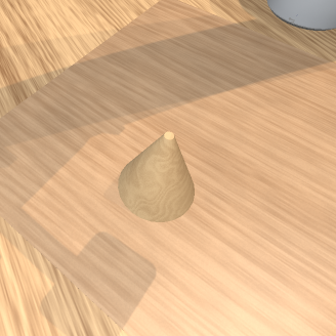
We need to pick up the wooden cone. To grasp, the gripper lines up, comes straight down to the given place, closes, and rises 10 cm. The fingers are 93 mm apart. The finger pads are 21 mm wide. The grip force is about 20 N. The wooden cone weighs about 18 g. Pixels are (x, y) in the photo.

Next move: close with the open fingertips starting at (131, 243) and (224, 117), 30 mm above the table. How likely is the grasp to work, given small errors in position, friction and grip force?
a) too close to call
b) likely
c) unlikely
a
